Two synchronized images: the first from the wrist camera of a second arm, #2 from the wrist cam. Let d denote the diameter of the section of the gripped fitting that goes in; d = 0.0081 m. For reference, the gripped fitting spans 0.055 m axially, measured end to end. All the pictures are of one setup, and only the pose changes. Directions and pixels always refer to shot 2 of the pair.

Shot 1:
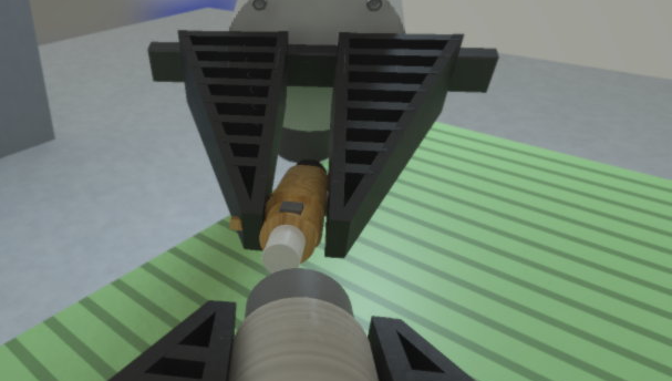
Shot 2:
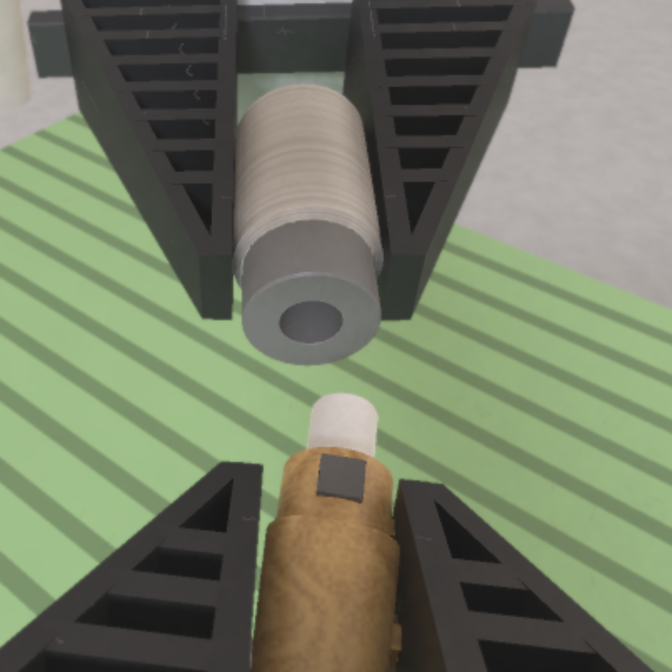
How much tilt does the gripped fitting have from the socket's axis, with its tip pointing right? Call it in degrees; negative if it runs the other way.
9
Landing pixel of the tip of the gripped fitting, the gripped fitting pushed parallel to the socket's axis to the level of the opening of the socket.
[335, 316]
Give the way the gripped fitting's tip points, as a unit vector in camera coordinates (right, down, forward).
[0.22, -0.75, 0.63]

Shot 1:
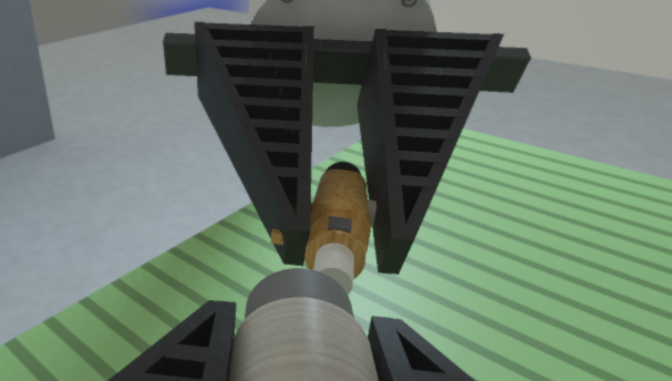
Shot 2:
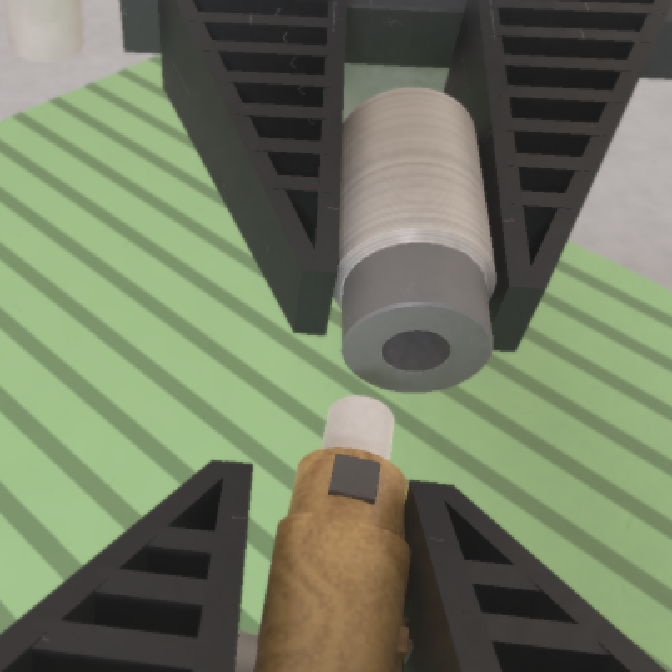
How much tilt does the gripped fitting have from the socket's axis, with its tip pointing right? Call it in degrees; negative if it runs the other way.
7
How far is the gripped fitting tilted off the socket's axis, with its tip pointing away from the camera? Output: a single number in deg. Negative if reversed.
4
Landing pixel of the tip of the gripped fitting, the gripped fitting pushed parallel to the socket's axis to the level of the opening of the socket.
[361, 347]
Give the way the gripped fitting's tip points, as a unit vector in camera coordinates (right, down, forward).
[0.27, -0.73, 0.63]

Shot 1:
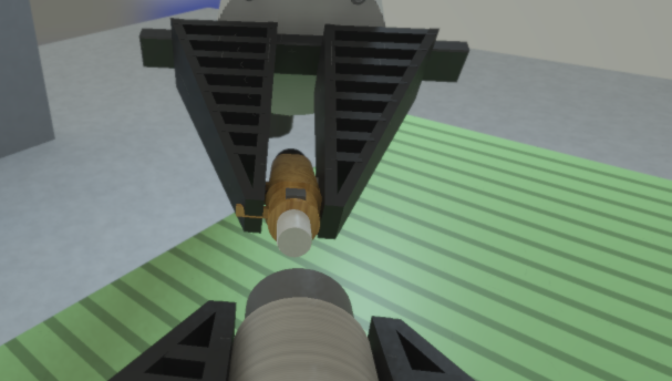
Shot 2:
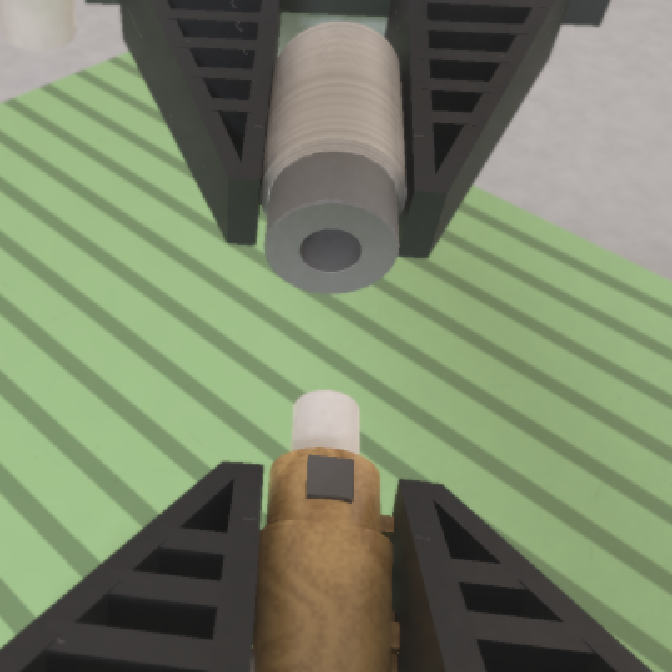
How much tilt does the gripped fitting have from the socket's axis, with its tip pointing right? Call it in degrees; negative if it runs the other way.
0
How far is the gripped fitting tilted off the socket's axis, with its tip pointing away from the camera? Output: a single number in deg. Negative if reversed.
0
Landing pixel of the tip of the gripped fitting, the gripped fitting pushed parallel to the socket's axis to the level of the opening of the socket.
[330, 251]
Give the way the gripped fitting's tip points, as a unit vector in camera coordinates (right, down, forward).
[0.14, -0.78, 0.61]

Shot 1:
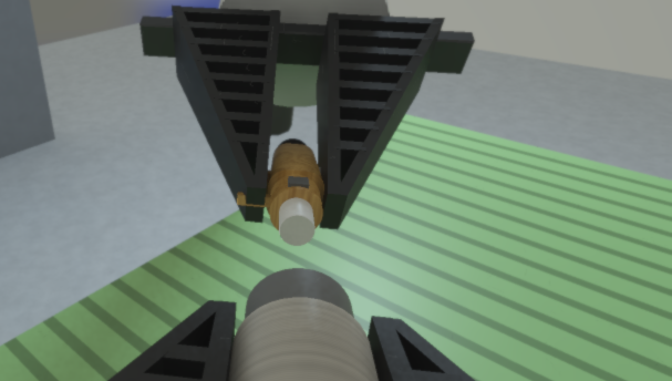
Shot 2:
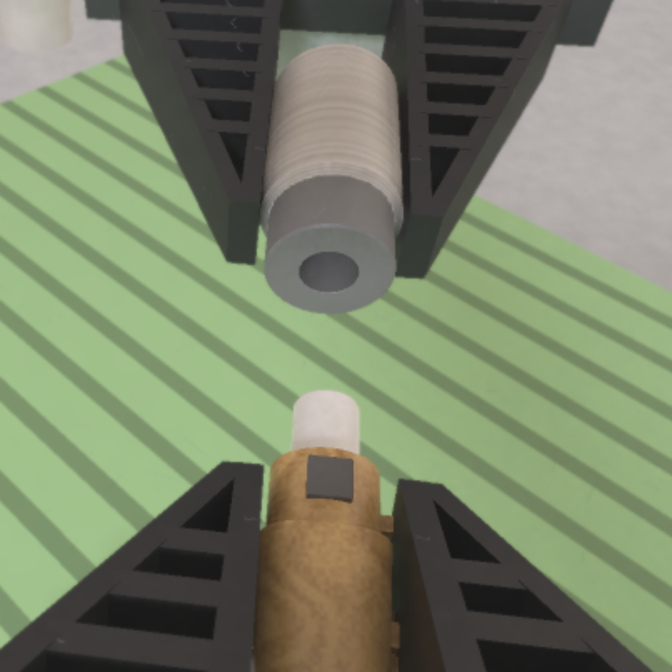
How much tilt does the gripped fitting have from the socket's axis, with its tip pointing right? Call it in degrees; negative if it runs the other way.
0
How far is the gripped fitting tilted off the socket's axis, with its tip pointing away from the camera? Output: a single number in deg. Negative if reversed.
0
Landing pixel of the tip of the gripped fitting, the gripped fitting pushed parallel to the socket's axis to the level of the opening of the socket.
[330, 256]
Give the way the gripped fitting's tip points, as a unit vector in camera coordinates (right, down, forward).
[0.14, -0.78, 0.61]
